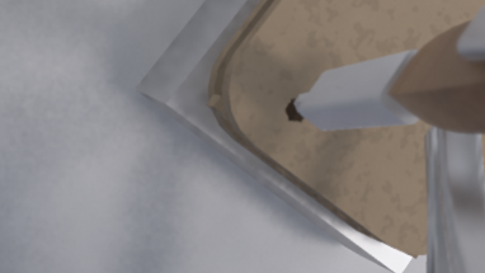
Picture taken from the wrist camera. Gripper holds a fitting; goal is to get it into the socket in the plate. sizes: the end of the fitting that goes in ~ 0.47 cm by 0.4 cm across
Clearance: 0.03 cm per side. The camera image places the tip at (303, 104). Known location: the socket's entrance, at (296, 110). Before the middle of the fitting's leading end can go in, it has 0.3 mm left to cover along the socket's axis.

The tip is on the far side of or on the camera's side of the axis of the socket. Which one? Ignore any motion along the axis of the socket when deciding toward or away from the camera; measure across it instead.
Far side
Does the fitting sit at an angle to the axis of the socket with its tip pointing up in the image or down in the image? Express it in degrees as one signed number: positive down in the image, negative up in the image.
5
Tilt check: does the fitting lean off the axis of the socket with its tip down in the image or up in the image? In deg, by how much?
Down, 5°
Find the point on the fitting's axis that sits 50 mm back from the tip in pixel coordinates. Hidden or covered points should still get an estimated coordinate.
(393, 89)
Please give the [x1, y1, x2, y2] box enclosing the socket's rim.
[285, 99, 308, 121]
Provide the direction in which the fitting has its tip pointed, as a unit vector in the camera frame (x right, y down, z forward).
[-0.43, 0.07, 0.90]
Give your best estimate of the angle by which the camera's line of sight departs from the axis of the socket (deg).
17°
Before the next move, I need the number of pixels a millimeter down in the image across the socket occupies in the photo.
4.6
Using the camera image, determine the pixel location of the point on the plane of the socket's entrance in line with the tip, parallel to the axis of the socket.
(303, 103)
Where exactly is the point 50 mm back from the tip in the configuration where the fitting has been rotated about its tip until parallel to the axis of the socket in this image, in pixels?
(388, 113)
